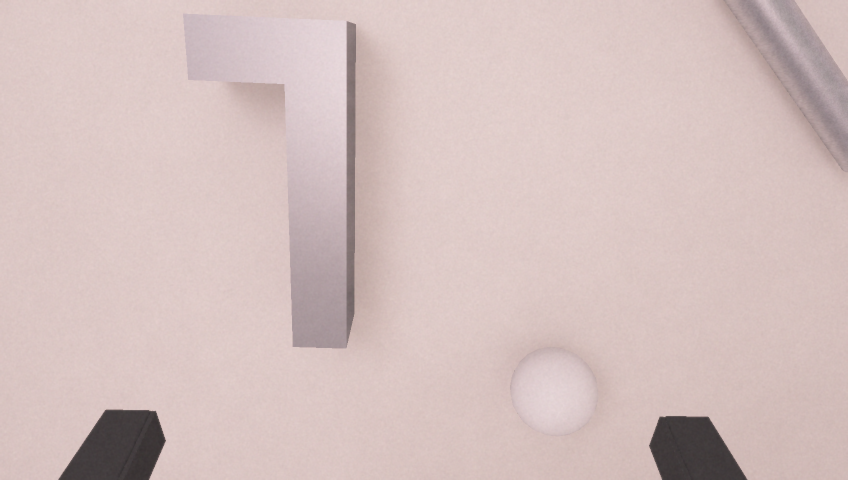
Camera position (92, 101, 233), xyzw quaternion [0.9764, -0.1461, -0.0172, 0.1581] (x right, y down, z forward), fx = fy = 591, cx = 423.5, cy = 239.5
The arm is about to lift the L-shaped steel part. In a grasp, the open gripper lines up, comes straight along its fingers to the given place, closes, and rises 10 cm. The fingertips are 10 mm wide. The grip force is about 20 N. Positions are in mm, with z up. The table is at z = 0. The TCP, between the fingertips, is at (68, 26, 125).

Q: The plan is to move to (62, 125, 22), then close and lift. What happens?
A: It slips out as the fingers close.
